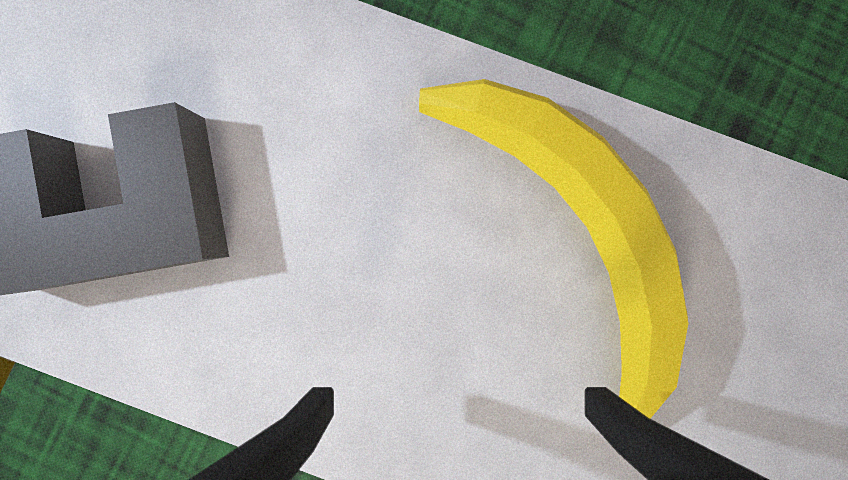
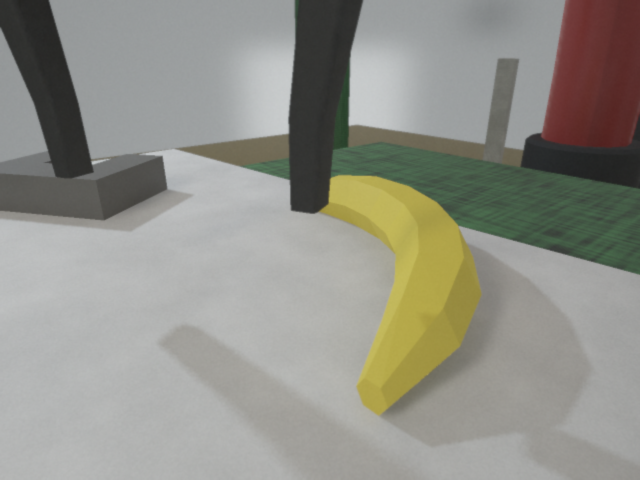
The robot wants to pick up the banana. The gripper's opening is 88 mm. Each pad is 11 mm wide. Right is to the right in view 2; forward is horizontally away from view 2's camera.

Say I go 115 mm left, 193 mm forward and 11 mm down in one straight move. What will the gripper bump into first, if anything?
Nothing
